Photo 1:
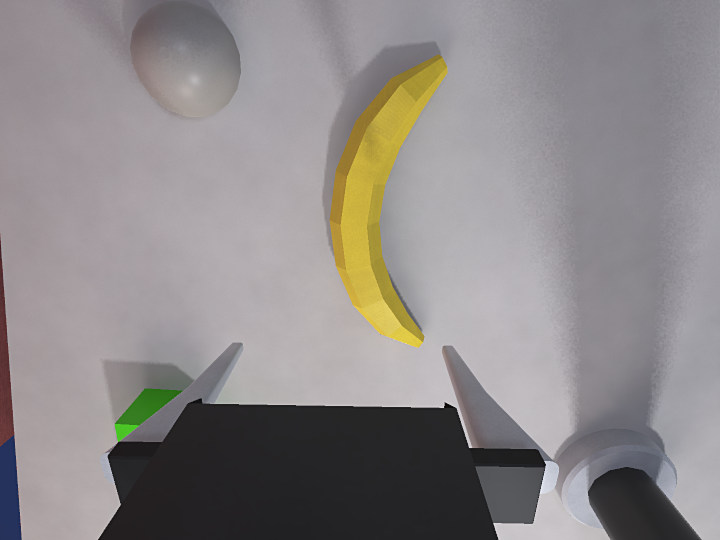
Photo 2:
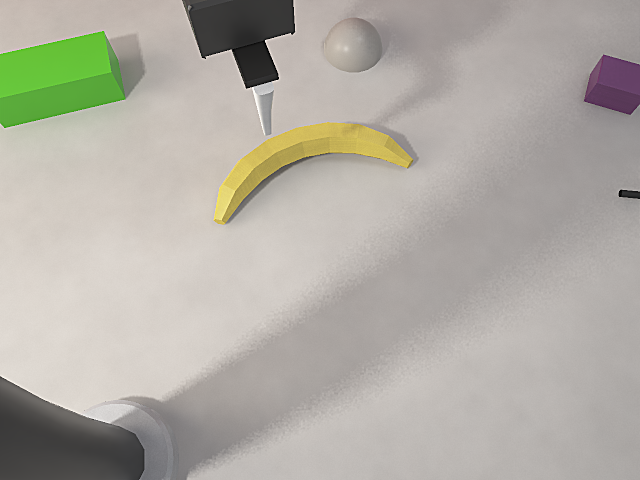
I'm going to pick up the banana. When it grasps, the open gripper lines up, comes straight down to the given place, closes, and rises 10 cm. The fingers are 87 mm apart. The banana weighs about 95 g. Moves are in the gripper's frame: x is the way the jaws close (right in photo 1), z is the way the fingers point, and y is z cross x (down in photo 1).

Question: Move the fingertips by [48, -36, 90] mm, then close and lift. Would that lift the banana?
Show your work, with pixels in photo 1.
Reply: Open fingertips: [357, 221] and [497, 223]
Their height above the table: 17 mm
Way in: a finger hits the banana at [350, 225].
Answer: No

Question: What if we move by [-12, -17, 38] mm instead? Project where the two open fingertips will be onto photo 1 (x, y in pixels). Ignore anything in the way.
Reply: [239, 278] and [407, 280]

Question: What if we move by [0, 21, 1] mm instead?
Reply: [248, 385] and [438, 388]

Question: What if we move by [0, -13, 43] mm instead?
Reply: [265, 282] and [429, 284]

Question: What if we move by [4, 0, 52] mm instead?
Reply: [278, 298] and [433, 300]

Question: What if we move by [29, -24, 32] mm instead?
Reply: [316, 271] and [493, 273]

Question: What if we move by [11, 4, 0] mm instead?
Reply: [268, 354] and [466, 358]

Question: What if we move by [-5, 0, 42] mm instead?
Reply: [256, 305] and [418, 307]

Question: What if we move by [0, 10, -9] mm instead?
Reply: [239, 378] and [444, 381]
